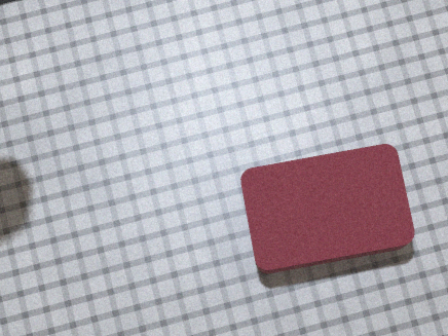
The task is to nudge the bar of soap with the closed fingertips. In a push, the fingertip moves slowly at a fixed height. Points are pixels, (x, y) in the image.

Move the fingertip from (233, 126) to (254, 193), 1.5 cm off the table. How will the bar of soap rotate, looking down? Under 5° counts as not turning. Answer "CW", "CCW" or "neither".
CCW
